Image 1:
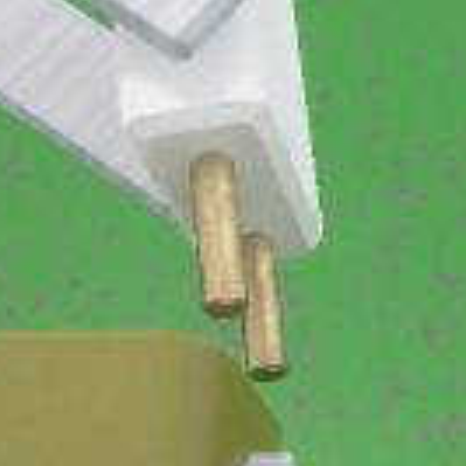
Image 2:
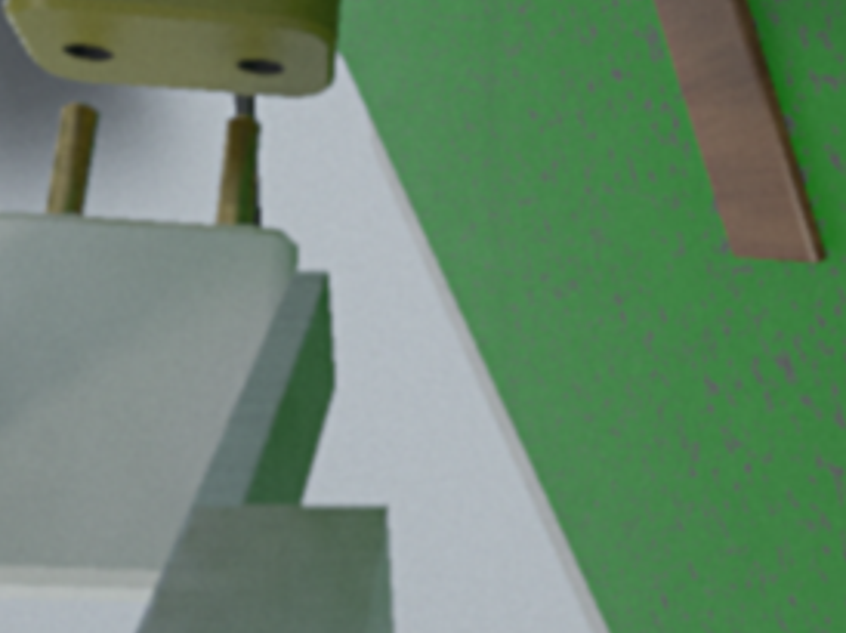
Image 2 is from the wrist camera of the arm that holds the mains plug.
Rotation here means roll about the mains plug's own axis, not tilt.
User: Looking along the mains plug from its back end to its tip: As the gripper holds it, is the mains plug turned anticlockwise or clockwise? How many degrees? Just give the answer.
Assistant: clockwise, 10 degrees

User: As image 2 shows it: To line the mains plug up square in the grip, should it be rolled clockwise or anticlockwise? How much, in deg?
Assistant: anticlockwise, 10 degrees

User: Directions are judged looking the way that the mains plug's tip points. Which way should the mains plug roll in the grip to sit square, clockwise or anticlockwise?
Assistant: anticlockwise
